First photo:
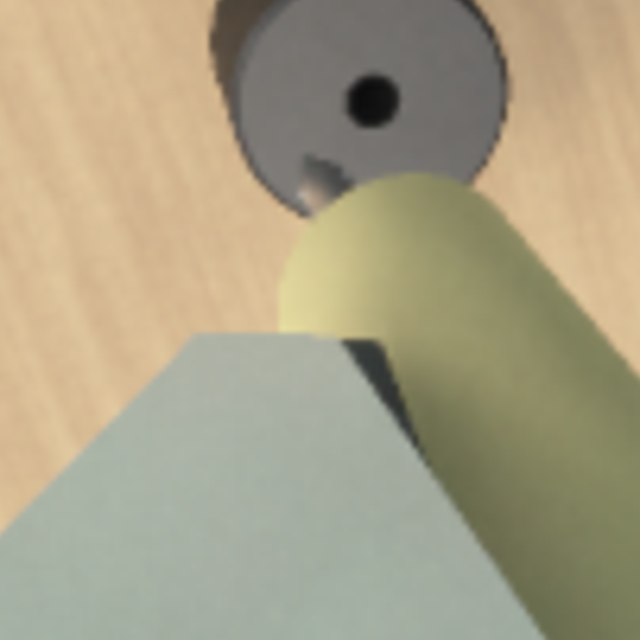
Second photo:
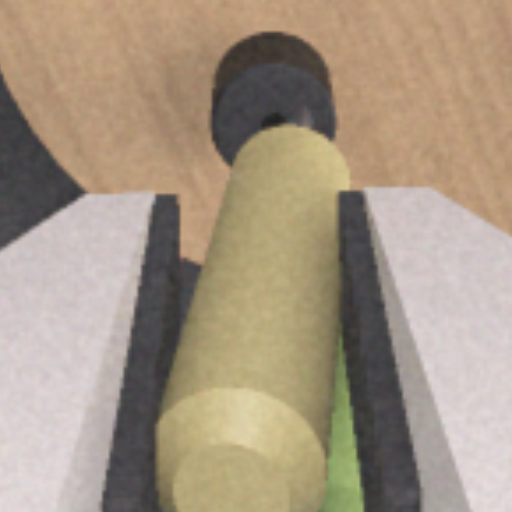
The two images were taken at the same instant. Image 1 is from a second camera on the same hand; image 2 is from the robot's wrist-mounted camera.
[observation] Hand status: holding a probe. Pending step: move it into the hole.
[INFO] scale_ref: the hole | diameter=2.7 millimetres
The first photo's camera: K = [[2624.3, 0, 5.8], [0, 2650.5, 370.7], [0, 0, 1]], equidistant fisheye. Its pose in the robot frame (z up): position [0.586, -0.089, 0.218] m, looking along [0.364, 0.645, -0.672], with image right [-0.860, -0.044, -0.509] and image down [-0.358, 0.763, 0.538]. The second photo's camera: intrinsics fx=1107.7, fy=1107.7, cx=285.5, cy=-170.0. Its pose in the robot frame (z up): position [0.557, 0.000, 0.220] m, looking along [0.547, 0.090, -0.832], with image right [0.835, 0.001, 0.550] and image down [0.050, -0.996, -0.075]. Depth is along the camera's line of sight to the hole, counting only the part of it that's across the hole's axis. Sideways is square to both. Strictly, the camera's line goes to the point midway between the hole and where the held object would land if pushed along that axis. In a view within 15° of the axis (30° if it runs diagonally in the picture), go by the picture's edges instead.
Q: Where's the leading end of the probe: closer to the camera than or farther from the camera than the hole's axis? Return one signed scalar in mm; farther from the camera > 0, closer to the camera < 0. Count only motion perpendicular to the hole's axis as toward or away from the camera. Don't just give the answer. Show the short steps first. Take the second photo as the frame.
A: The second photo: tip at (304, 107), hole at (273, 125)
The first photo: tip at (305, 158), hole at (372, 101)
Let g be the gap along the axis, d the offset away from the second photo's camera, and s the offset to the right in the second photo
s ≈ 3.3 mm
In the second photo it looks -1.6 mm out along the axis: 0.42 g + 0.91 d - 0.03 s = -1.6
In the first photo it looks 1.0 mm out along the axis: 0.36 g - 0.85 d - 0.38 s = 1.0
Solving: g = 1.1 mm, d = -2.2 mm
=> -2.2
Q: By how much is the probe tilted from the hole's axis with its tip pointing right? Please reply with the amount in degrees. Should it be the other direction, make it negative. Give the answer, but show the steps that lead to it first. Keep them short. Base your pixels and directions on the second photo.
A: Tip at (304, 107)
50 mm back along its center line: (237, 461)
If it were straight, that would be at (345, 467)
The difference has a component of 106.6 px left
At about 17.01 px/mm, that's 106.6 / 17.01 = 6.3 mm
Its tail end leans asin(6.3 / 50) = 7° that way, so its tip points right
=> 7
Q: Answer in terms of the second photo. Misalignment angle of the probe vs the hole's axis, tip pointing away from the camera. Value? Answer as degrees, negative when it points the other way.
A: 1
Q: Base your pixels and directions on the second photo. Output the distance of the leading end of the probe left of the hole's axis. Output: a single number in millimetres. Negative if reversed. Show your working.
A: Tip at (304, 107), hole at (273, 125)
Gap along the axis ≈ 1.2 mm
Pushed straight in, it lands at (304, 102)
Its miss has a component of 32.0 px right
Scale that way ≈ 9.58 px/mm
Offset = 32.0 / 9.58 = 3.3 mm
=> -3.3
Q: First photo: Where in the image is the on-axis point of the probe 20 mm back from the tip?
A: (432, 337)
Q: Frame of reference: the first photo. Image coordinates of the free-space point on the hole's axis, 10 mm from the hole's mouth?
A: (408, 178)
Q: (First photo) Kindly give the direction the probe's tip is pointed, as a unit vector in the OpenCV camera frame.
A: [-0.15, -0.42, 0.89]
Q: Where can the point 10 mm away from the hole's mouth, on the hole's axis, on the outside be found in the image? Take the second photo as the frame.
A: (275, 171)
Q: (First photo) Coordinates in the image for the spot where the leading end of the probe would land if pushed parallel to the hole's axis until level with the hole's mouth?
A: (301, 149)
